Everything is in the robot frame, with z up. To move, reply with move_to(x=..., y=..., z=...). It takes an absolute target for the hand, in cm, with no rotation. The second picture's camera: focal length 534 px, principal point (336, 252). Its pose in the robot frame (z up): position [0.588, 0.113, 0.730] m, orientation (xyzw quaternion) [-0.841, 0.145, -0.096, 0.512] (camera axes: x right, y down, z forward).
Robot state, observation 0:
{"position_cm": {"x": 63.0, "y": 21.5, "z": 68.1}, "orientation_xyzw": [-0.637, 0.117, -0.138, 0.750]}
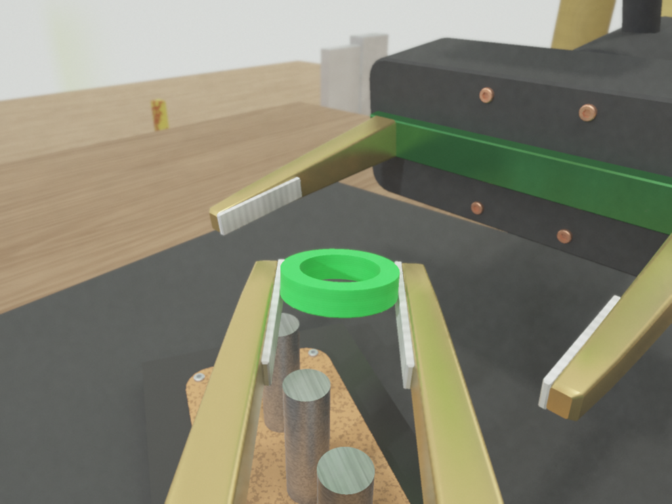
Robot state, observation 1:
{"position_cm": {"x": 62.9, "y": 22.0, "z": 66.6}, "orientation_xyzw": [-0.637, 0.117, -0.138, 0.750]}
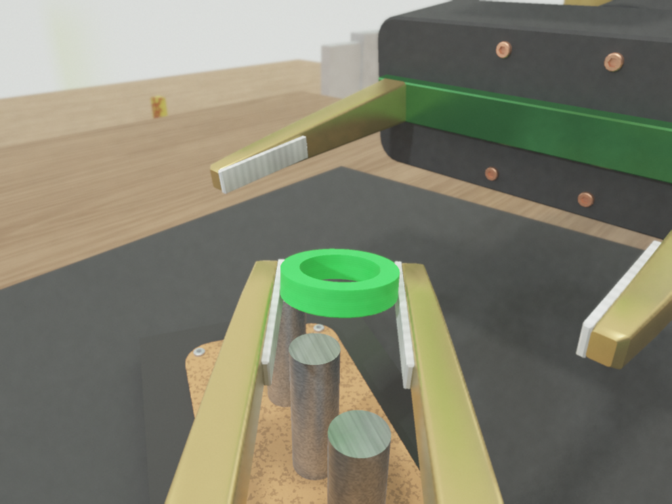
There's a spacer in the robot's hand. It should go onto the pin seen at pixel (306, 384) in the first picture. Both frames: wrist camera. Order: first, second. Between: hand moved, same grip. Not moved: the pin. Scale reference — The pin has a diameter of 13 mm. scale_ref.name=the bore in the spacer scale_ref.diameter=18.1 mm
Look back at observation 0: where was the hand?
{"x": 63.0, "y": 21.5, "z": 68.1}
